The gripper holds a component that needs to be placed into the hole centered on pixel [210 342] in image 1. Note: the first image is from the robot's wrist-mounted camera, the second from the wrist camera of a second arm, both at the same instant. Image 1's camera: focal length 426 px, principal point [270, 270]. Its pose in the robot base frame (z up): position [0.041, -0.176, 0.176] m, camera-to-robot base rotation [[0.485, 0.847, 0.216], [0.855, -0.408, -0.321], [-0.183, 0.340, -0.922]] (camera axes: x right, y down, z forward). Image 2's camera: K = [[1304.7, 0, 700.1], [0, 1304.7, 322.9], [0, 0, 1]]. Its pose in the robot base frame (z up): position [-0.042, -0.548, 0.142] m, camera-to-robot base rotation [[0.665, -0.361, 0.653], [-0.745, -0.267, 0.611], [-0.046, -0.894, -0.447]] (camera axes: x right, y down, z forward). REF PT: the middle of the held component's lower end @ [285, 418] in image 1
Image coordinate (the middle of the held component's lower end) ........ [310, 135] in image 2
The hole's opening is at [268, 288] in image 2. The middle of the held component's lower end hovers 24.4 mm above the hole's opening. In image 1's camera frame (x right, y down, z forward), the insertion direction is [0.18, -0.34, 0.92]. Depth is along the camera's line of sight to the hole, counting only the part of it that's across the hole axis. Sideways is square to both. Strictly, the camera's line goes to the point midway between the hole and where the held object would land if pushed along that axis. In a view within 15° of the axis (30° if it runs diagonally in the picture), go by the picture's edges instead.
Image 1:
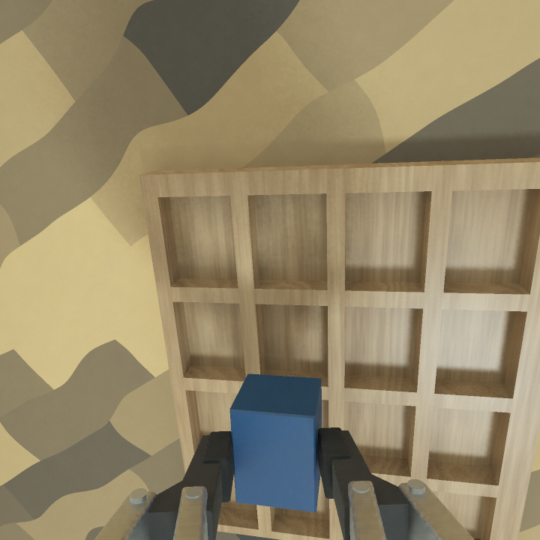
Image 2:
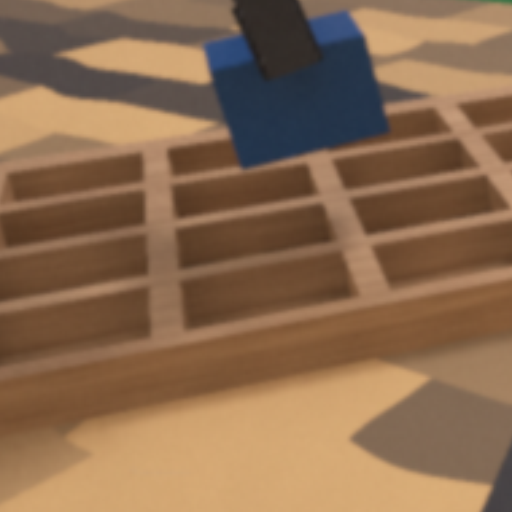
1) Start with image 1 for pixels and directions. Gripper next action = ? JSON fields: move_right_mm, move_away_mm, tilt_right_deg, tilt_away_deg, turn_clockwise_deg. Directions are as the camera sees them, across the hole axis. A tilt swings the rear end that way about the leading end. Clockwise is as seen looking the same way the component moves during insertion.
{"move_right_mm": -42.1, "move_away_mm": -2.5, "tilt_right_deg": 3, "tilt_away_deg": 5, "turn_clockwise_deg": 0}
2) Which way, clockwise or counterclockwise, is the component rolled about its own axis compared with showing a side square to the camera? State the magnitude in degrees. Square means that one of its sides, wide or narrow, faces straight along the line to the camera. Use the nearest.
15° counterclockwise
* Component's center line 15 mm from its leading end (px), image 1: [279, 441]
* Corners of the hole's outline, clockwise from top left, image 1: [172, 301], [239, 303], [246, 381], [183, 377]
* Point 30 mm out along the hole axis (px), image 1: [186, 380]
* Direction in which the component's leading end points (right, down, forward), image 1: [0.20, -0.24, 0.95]
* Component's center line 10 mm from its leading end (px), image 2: [299, 99]
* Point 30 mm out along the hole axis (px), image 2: [242, 171]
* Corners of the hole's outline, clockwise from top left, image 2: [179, 280], [342, 250], [360, 296], [184, 331]
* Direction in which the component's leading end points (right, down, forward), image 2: [0.14, 0.87, 0.48]
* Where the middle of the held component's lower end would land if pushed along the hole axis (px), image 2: [326, 222]
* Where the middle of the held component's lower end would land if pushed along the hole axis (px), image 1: [293, 382]
